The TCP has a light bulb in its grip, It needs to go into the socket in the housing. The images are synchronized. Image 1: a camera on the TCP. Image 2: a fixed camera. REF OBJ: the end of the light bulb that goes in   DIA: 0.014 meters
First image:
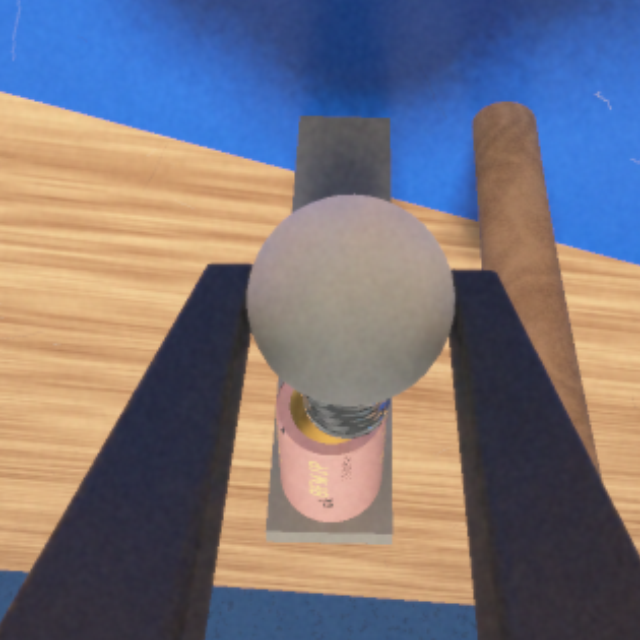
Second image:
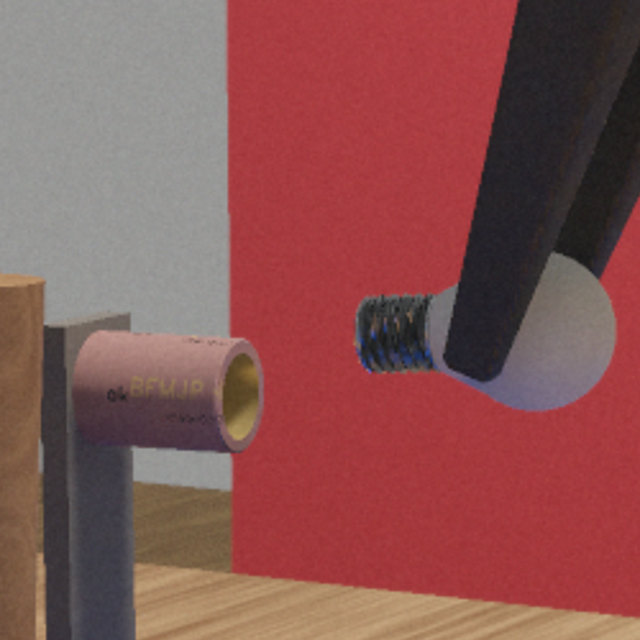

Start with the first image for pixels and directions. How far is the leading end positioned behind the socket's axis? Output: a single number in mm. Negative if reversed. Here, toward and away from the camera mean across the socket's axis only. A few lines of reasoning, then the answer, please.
The first image: leading end at [346, 397], socket at [331, 404]
The second image: leading end at [369, 334], socket at [240, 396]
Let g be the gap along the axis, d the offset away from the first image's camera, and s the offset to the right in the first image
s ≈ 2.4 mm
In the first image it looks 0.9 mm out along the axis: 0.48 g + 0.88 d - 0.01 s = 0.9
In the second image it looks 21.2 mm out along the axis: 0.91 g + 0.07 d - 0.41 s = 21.2
Solving: g = 25.4 mm, d = -12.8 mm
=> -12.8

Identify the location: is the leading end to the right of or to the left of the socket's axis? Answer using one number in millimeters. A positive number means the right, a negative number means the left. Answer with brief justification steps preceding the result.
Leading end at [346, 397], socket at [331, 404]
Gap along the axis ≈ 25.4 mm
Pushed straight in, it lands at [344, 471]
Its miss has a component of 13.7 px to the right
Scale that way ≈ 5.62 px/mm
Offset = 13.7 / 5.62 = 2.4 mm
=> 2.4

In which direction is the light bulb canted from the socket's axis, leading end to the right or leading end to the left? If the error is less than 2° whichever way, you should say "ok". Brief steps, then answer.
Leading end at [346, 397]
30 mm back along its center line: [351, 300]
If it were straight, that would be at [349, 286]
The difference has a component of 1.9 px to the right
At about 7.43 px/mm, that's 1.9 / 7.43 = 0.3 mm
Its rear end leans asin(0.3 / 30) = 1° that way, so its leading end points to the left
=> ok

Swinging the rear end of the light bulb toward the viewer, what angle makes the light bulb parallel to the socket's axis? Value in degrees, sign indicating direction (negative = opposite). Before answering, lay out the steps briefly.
If it were straight, the light bulb would be seen about 29° from end-on
It's seen about 25° from end-on
Its rear end leans 29 - 25 = 4° toward the viewer, so its leading end points away from the viewer
=> -4
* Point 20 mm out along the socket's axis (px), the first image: [332, 345]
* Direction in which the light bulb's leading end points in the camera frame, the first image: [-0.04, 0.65, 0.76]
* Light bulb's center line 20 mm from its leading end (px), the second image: [477, 332]
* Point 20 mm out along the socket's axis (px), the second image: [346, 402]
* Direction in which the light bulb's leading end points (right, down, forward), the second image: [-0.97, 0.01, 0.23]
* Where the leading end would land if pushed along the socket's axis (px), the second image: [233, 326]
